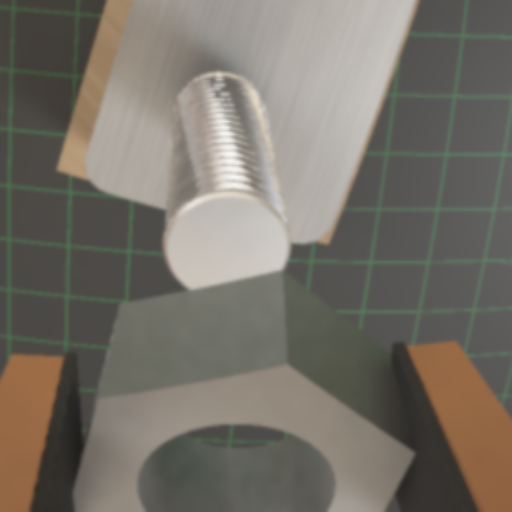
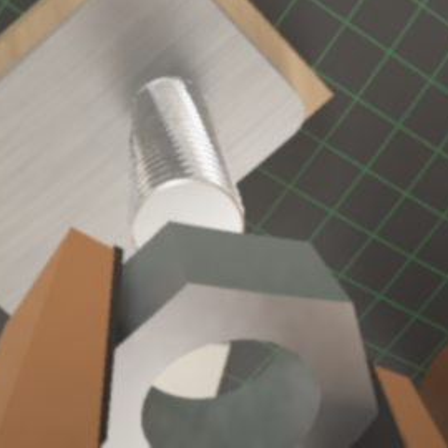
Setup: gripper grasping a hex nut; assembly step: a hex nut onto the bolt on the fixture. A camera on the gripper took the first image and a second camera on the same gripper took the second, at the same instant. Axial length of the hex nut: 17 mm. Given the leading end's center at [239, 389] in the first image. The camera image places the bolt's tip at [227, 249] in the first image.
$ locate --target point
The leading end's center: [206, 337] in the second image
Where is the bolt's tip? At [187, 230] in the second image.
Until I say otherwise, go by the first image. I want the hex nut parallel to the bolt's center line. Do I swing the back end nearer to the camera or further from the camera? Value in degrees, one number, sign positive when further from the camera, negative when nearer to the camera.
-4

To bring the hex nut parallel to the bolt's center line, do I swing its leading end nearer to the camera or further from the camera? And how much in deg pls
Further, 4°

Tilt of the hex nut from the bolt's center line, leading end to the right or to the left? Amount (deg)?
Right, 3°

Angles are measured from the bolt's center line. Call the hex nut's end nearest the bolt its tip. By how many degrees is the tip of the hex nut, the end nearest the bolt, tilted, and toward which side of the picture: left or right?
3° to the right
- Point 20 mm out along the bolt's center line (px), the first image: [231, 318]
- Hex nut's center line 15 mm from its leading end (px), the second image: [228, 402]
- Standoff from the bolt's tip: 0.0348 m
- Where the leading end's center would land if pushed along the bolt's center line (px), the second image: [188, 224]
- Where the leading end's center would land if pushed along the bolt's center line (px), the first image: [230, 255]

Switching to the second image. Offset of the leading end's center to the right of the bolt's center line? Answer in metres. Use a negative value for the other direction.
+0.0003
